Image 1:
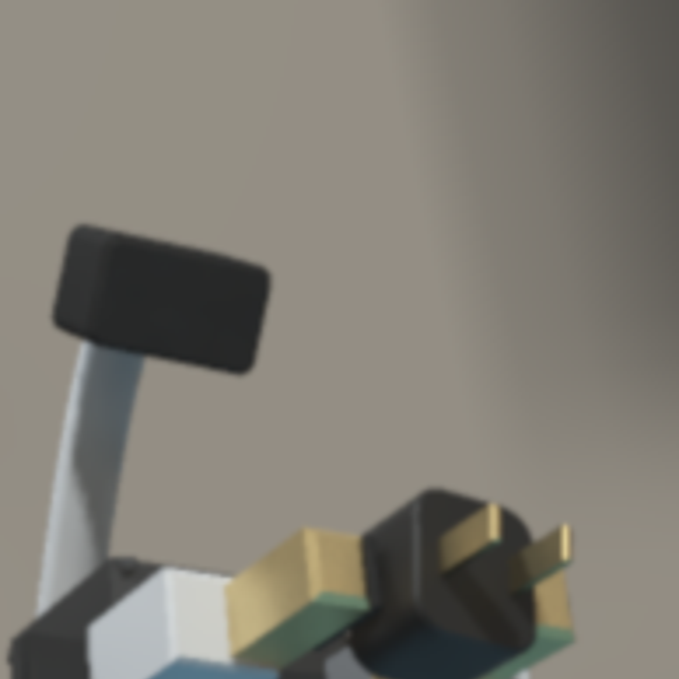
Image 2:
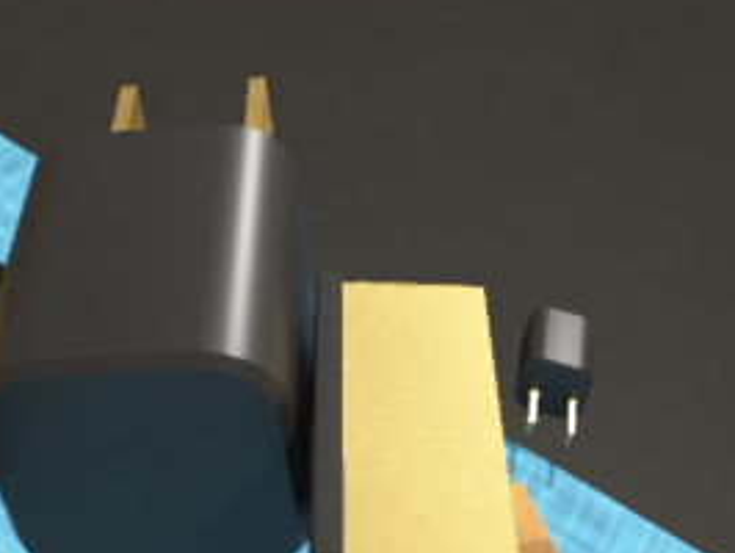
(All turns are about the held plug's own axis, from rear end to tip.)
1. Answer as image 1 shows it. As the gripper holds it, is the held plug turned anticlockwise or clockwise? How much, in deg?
clockwise, 7°

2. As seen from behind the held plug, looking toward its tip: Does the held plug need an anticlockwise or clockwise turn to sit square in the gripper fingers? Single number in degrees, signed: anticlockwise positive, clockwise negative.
-7

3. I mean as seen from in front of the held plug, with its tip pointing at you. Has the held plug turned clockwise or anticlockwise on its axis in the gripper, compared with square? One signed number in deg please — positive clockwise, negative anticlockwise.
+7
